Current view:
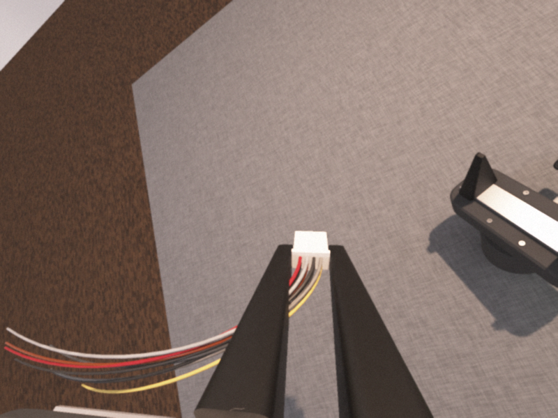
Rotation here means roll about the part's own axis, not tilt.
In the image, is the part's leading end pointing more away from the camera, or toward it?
away
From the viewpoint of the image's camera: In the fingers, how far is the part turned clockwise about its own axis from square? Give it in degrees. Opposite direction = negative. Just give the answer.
+1.7
